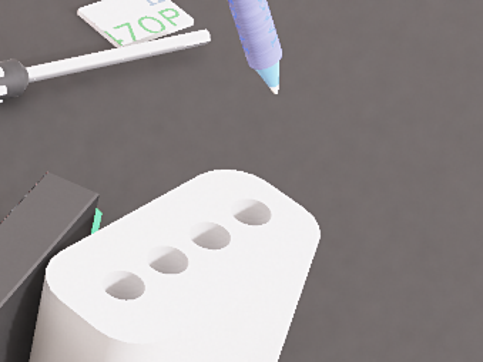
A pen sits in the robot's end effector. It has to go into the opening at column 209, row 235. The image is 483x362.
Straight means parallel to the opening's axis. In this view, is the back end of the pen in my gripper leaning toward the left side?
Yes
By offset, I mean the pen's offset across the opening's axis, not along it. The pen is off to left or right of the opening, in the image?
Right
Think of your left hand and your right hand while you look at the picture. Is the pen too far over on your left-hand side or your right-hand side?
It's too far over on the right-hand side.
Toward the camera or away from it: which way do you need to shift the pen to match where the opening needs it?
Toward
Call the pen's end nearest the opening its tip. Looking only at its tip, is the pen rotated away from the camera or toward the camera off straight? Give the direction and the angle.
Away from the camera, 12°
